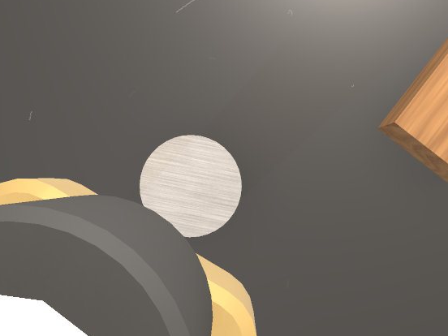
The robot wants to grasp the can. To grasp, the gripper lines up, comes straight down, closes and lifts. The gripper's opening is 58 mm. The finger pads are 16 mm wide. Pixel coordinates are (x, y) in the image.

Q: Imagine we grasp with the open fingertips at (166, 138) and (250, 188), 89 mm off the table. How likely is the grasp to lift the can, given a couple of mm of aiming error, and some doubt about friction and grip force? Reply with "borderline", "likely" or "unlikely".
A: likely
